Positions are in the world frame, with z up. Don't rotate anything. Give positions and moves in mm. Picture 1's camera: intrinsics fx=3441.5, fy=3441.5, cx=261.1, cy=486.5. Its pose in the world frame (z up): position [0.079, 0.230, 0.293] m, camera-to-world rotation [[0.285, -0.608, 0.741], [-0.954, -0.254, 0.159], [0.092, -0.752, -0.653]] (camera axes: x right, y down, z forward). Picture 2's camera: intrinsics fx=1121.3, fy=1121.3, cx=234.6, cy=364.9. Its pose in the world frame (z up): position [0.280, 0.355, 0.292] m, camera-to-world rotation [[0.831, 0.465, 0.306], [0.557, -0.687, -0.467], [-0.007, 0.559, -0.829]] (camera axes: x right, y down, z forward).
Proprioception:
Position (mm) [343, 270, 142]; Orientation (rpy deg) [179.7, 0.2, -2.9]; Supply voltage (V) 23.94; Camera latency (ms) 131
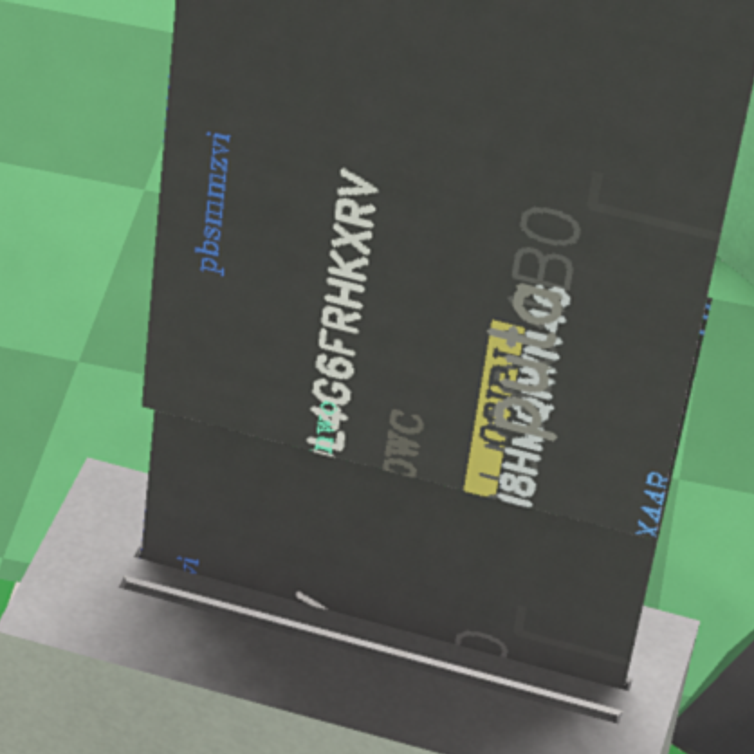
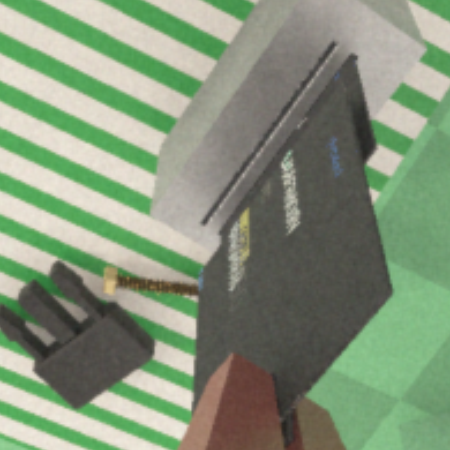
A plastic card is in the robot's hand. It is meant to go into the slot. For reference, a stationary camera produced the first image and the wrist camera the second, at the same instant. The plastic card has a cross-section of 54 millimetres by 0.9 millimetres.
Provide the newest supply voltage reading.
23.94 V

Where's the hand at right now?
[343, 270, 142]
